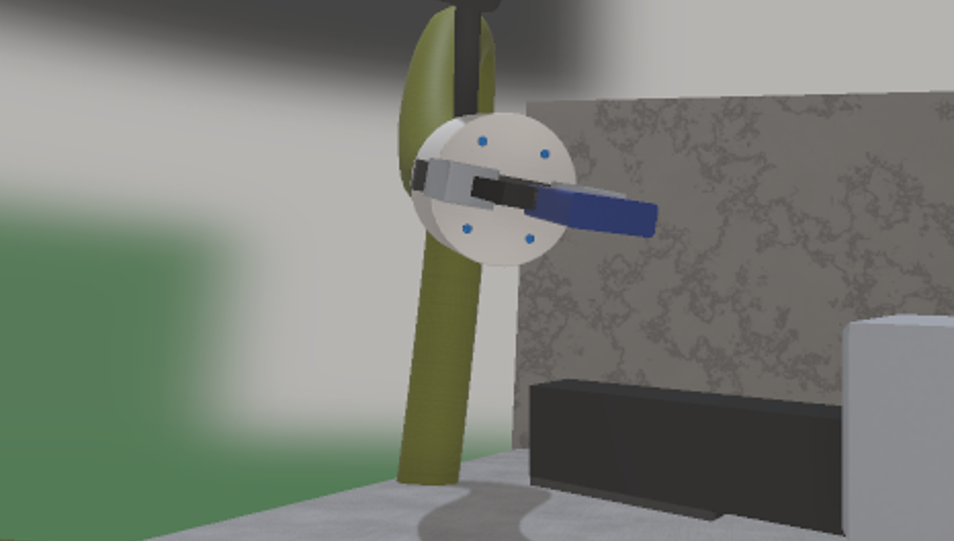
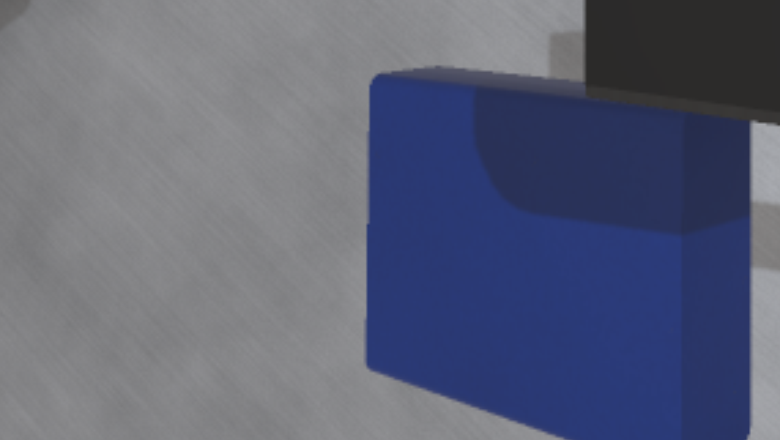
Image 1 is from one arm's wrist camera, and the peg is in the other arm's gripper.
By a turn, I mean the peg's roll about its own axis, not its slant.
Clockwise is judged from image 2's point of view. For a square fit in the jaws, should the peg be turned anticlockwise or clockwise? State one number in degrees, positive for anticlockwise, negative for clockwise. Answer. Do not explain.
2

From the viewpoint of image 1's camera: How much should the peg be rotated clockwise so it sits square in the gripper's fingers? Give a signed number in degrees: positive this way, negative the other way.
2

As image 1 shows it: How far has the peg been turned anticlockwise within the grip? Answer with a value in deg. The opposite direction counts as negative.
2

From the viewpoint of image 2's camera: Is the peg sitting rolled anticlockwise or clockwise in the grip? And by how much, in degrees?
2° clockwise
